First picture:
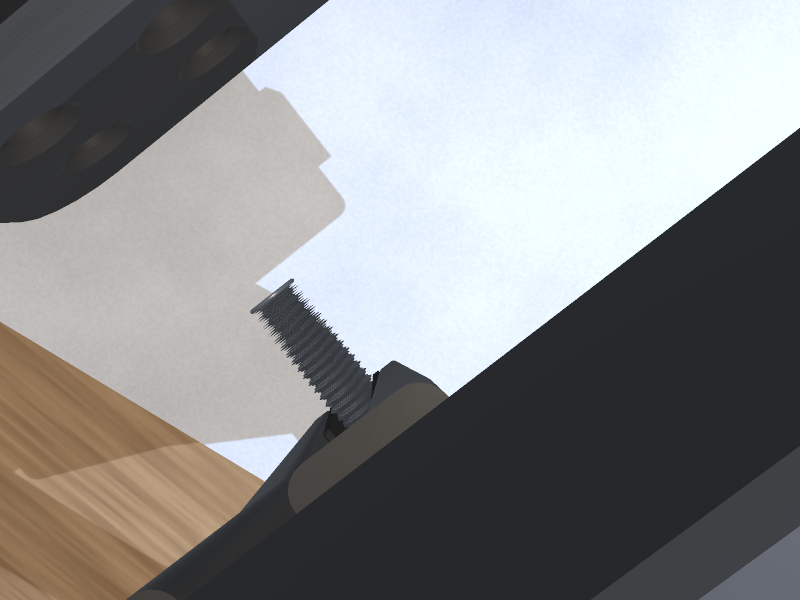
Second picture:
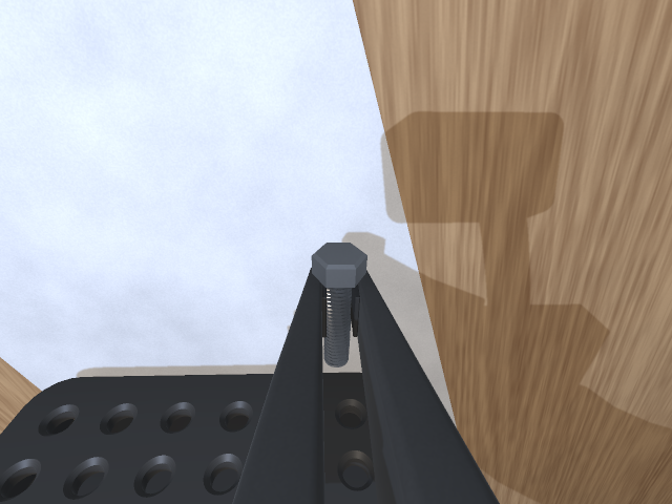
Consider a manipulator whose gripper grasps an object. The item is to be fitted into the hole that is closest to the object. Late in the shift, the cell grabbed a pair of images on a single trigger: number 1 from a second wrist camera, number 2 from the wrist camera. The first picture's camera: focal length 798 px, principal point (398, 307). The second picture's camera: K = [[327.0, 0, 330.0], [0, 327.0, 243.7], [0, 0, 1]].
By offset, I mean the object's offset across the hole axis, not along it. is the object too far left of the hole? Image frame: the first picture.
no
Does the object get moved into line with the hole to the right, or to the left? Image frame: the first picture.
left
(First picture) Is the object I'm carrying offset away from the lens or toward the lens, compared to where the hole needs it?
It's offset toward the lens.
